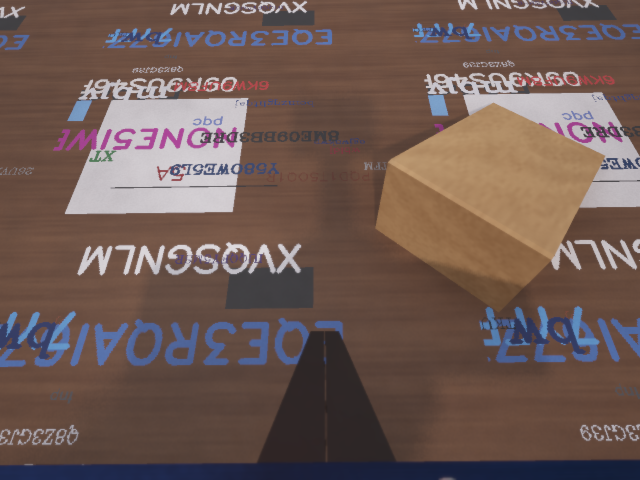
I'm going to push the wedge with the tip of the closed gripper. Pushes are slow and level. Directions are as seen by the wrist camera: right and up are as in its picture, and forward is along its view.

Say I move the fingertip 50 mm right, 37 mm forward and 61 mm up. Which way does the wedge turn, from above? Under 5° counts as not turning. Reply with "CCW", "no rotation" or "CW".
CW
